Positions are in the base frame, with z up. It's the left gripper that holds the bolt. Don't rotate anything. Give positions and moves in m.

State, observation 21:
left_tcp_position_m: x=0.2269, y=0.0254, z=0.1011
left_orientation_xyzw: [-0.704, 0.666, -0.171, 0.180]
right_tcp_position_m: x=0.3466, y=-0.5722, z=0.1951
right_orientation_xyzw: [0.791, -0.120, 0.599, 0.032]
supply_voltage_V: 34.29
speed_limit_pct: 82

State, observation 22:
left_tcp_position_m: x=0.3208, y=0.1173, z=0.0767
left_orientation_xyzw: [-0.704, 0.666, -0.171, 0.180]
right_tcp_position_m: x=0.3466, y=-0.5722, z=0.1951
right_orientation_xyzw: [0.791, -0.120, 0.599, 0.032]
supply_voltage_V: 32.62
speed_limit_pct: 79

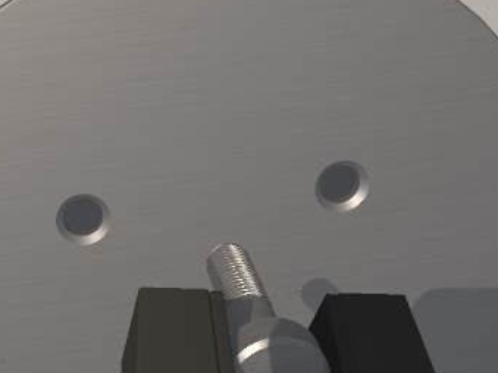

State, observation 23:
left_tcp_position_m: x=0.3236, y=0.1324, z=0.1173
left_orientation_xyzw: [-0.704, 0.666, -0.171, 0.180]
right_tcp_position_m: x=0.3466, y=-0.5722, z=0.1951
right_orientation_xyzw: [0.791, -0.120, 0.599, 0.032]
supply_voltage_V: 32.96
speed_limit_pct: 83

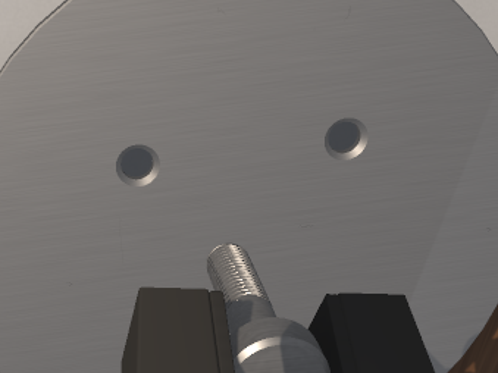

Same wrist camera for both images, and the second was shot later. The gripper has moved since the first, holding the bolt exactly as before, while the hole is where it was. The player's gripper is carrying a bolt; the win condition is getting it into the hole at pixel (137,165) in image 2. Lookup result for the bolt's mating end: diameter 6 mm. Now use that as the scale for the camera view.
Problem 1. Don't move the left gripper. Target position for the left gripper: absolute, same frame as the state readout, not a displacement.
x=0.3236, y=0.1324, z=0.1173
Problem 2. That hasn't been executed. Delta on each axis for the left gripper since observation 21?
x=0.0967, y=0.1070, z=0.0162
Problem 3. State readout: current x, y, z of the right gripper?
x=0.3466, y=-0.5722, z=0.1951
